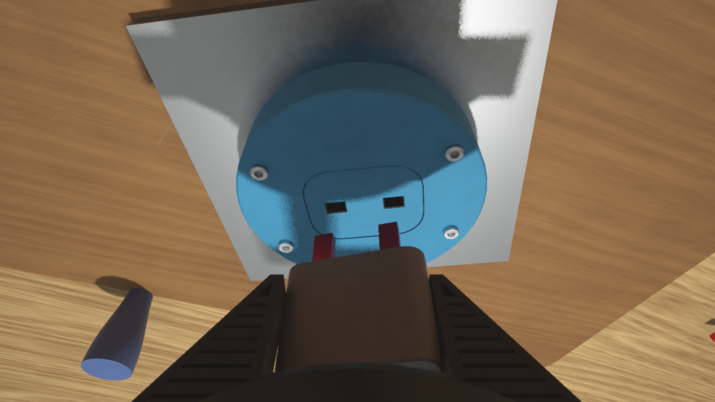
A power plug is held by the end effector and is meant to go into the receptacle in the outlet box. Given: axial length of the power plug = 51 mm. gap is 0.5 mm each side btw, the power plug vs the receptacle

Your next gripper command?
Turn the power plug 7° clockwise, as seen from its back end. Move the power plug 3.0 mm right and 5.1 mm away from the camera. Then guide it straight in.

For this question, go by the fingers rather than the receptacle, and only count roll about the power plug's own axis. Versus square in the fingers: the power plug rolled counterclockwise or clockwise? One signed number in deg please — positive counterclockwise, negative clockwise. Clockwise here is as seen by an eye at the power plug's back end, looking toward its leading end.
14
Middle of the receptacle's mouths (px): (364, 205)
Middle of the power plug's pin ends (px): (356, 231)
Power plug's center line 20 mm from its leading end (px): (356, 279)
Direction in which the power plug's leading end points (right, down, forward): [0.00, -0.67, 0.74]
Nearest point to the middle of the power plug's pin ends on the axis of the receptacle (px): (365, 241)
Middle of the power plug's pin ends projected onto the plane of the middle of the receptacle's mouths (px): (356, 195)
